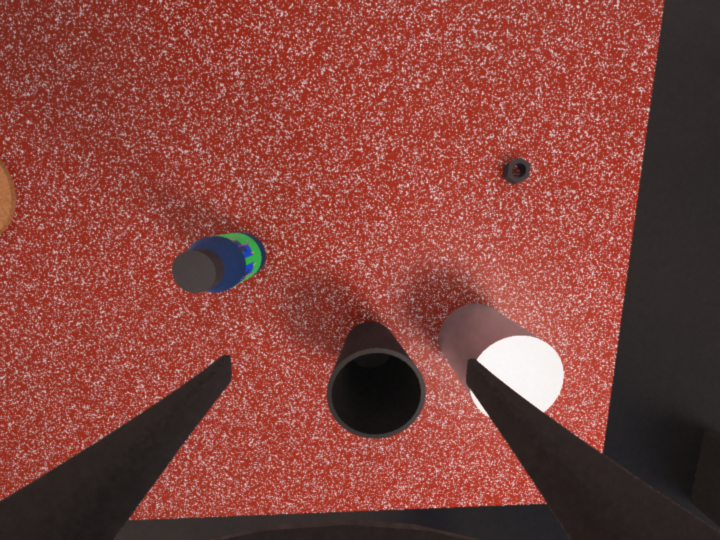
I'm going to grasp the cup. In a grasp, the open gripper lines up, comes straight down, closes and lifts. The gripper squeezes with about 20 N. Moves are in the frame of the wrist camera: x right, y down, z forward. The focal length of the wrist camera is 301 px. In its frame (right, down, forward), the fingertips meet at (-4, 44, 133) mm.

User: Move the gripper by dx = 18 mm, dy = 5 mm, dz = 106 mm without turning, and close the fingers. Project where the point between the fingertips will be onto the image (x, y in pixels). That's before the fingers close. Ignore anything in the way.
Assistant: (377, 331)

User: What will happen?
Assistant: It slips out as the fingers close.

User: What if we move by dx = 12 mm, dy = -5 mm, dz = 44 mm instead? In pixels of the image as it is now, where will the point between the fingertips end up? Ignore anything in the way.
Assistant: (372, 336)

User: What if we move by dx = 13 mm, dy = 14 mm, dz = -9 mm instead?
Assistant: (381, 411)

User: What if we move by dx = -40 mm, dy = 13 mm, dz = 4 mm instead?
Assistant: (263, 395)

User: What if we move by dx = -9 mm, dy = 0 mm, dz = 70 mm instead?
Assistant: (341, 334)

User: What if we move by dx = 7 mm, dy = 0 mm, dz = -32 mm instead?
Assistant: (367, 400)

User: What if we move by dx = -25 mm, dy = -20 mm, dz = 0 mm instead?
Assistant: (294, 323)

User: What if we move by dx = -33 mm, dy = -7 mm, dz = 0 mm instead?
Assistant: (276, 353)

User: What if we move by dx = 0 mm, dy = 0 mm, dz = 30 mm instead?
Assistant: (352, 350)
